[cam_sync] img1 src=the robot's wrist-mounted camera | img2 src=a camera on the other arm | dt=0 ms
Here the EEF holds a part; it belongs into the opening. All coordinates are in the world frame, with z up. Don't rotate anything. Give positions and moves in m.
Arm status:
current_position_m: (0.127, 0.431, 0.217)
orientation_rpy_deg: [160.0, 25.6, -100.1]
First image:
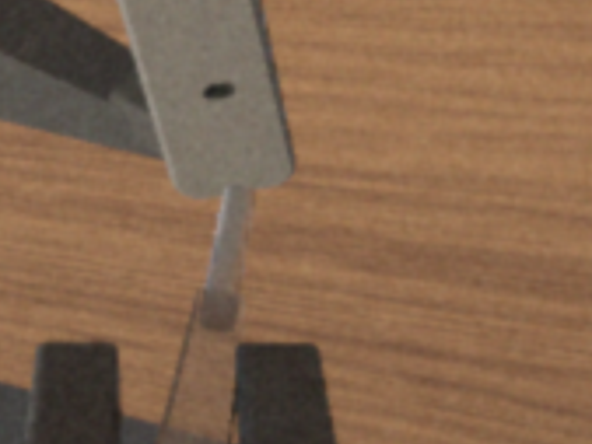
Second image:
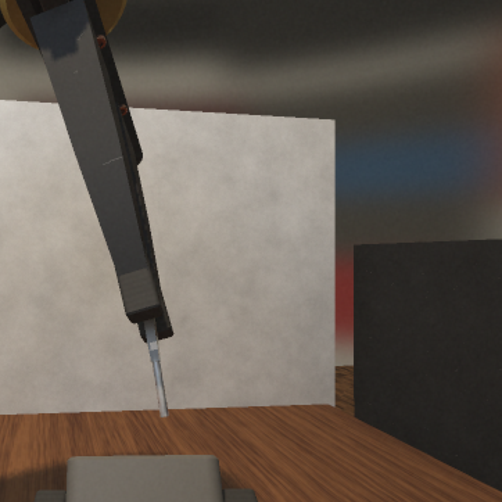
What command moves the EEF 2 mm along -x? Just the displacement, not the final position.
(-0.002, 0.000, 0.000)
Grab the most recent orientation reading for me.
[160.0, 25.6, -100.1]
